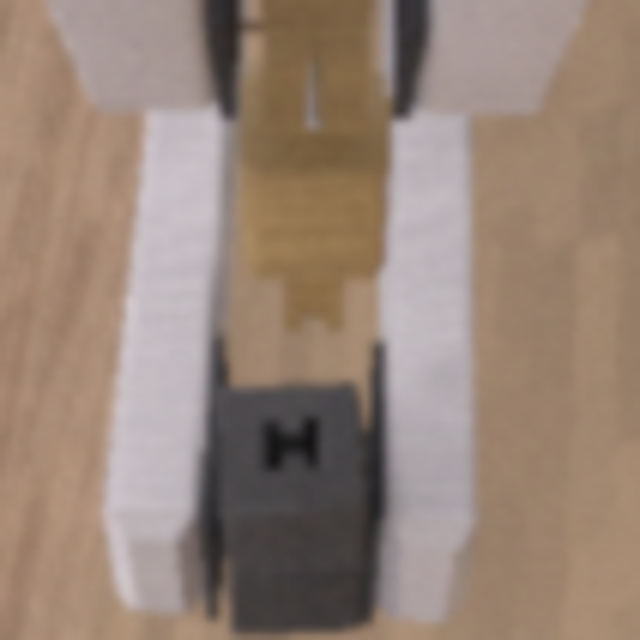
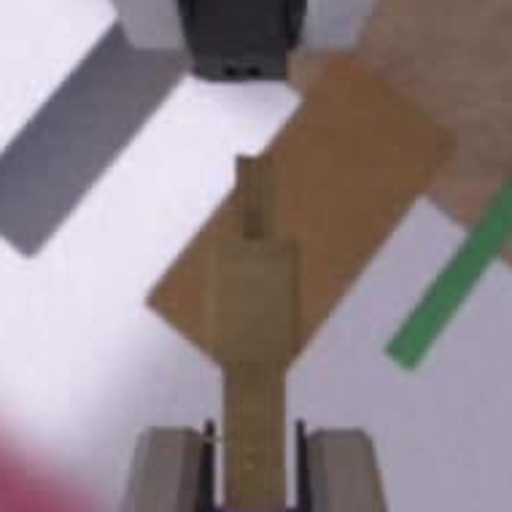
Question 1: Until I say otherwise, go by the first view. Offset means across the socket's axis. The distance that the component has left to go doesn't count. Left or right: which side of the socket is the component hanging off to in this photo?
right
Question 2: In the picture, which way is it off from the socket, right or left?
right
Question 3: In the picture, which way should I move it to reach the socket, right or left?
left
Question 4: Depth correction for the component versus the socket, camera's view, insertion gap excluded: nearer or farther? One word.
nearer
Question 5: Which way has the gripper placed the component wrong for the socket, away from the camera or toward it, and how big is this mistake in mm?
Away from the camera, 4.8 mm.
